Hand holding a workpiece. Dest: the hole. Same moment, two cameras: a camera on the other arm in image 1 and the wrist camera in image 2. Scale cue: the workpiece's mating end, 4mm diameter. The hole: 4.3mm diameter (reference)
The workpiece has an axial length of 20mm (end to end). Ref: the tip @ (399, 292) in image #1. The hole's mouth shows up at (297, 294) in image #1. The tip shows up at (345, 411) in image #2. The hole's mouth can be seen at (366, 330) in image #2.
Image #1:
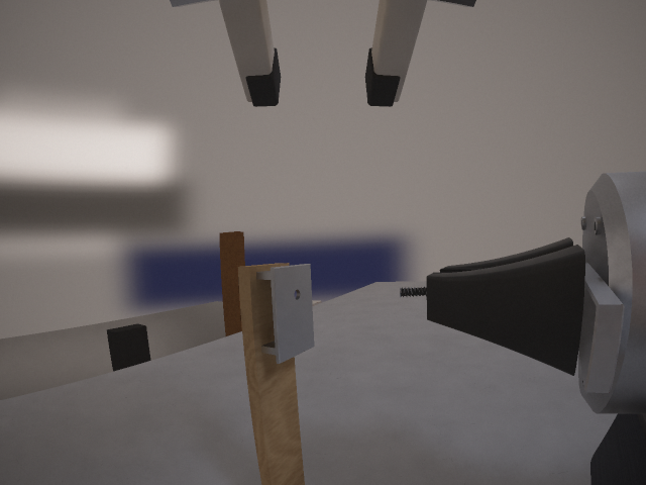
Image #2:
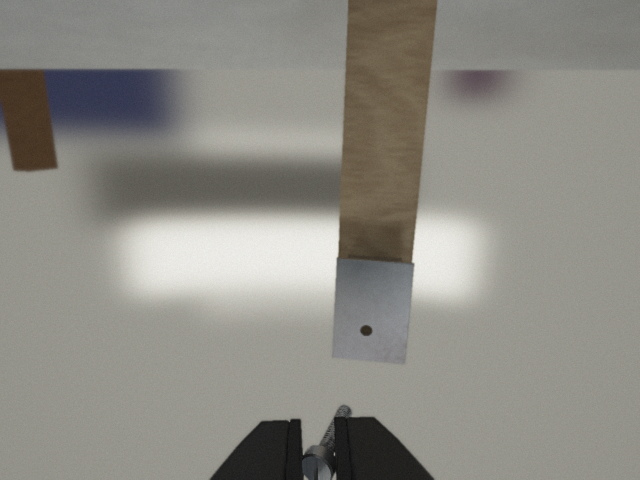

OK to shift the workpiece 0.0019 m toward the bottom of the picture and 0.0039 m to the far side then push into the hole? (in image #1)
No. That move goes the wrong way. Tilt the workpiece's back end 3° toward the bottom of the picture and 14° to the near side, pivoting on its tip. Move the workpiece 0.0019 m toward the bottom of the picture and 0.0039 m to the near side. Then push it straight in.
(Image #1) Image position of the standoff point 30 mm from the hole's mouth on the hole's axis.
(364, 297)
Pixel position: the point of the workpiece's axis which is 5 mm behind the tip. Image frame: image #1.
(413, 291)
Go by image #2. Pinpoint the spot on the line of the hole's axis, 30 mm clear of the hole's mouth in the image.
(363, 380)
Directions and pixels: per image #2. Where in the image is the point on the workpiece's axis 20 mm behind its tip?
(316, 469)
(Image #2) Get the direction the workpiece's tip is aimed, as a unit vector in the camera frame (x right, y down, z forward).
[0.36, -0.26, 0.89]
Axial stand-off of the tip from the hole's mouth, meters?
0.0422 m
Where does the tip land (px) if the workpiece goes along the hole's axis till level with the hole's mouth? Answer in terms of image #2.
(354, 332)
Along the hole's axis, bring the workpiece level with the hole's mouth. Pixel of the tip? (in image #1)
(302, 290)
